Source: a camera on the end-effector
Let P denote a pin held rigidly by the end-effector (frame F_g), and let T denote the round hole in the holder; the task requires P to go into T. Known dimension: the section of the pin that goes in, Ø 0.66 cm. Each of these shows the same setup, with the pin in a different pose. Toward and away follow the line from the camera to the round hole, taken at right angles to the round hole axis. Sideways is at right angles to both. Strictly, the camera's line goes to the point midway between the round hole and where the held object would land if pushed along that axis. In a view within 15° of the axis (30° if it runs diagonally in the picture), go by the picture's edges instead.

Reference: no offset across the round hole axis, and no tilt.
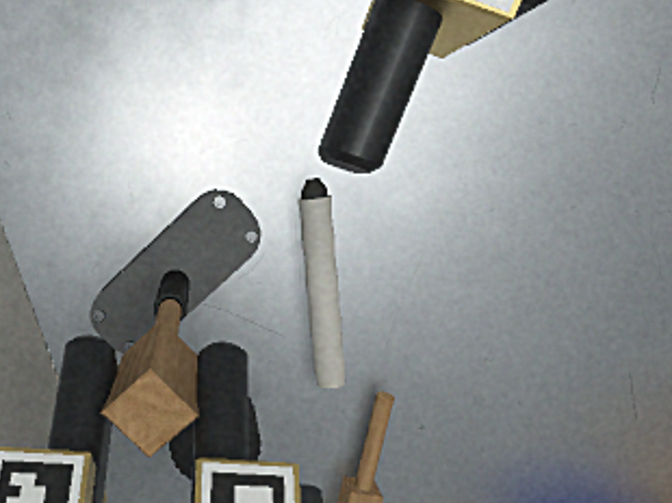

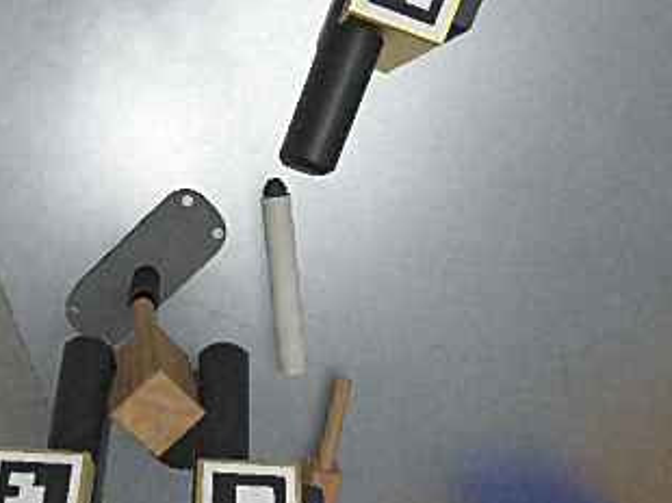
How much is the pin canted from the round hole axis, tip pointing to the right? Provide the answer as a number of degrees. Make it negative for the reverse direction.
-4.2
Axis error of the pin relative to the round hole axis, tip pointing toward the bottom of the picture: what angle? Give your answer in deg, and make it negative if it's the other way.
-0.2
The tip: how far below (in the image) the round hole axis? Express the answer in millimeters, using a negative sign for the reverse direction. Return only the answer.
-1

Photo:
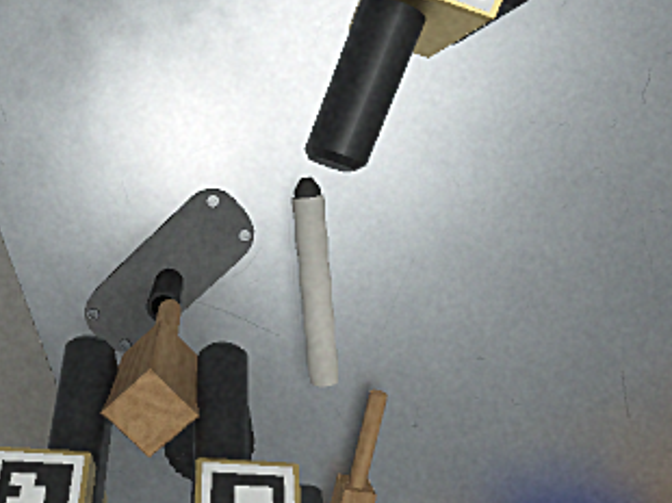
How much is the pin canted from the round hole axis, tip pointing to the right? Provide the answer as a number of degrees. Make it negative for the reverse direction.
0.0
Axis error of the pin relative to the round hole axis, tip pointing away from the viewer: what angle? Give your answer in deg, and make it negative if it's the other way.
0.0

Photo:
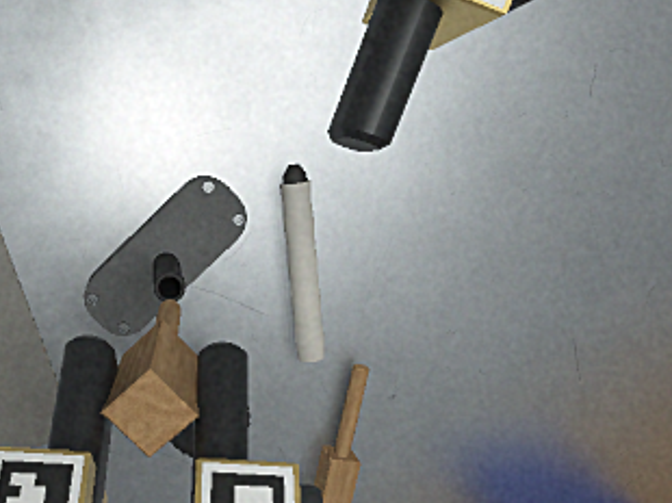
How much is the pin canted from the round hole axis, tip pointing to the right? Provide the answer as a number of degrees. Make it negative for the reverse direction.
5.4
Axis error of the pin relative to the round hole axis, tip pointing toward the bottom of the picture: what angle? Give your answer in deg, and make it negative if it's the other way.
0.3
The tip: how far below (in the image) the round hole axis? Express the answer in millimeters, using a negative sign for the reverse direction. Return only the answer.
4

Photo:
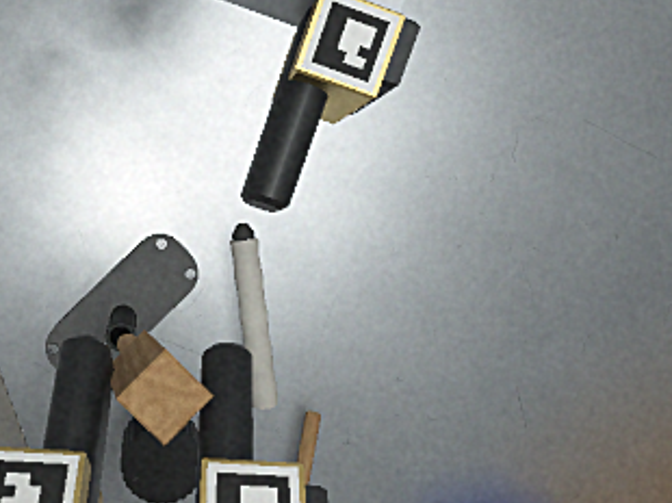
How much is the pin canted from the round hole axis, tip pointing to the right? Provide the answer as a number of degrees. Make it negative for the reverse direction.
-6.7
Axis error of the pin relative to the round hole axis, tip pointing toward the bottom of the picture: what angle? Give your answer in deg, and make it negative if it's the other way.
5.8
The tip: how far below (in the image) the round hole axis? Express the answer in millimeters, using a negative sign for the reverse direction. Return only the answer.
-3

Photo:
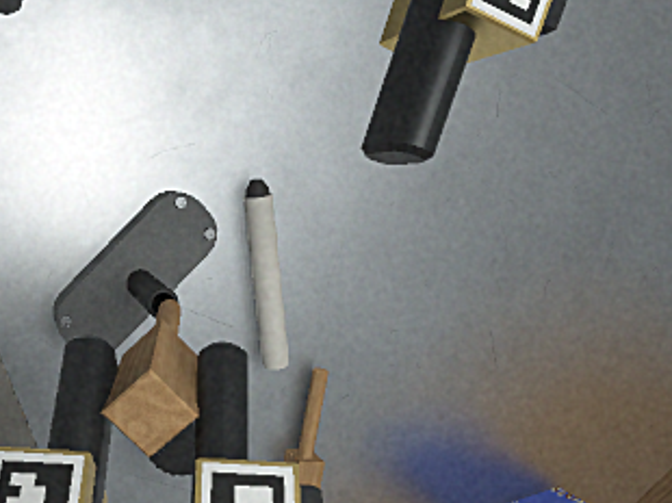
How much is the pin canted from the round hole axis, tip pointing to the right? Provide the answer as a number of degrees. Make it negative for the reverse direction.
18.2
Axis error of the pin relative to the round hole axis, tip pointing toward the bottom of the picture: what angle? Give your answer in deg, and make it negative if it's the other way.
-1.3
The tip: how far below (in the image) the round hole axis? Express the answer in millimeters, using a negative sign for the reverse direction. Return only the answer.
0

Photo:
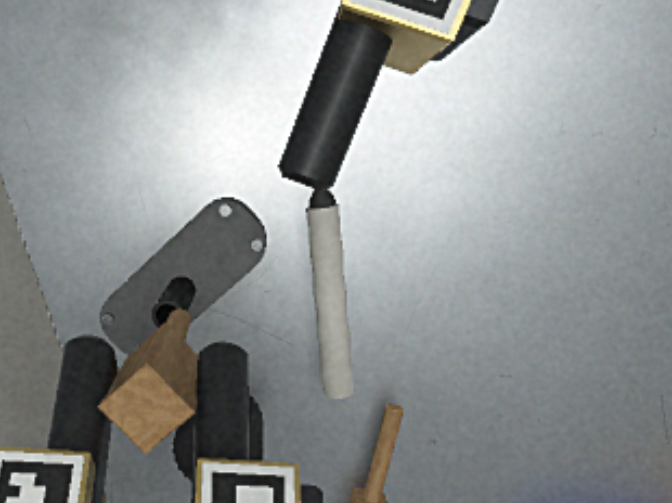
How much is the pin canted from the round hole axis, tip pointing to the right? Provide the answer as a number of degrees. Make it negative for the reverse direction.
-1.1
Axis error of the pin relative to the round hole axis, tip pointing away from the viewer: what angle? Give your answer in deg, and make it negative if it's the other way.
4.1
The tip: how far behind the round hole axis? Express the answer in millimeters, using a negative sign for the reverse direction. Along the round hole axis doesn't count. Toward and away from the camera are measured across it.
-2

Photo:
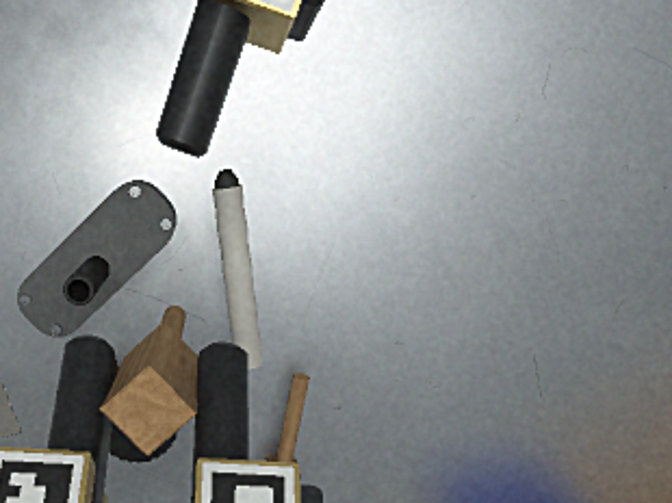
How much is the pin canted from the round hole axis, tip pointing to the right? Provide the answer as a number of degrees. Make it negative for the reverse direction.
2.0
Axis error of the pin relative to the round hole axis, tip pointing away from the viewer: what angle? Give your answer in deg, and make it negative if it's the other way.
1.1
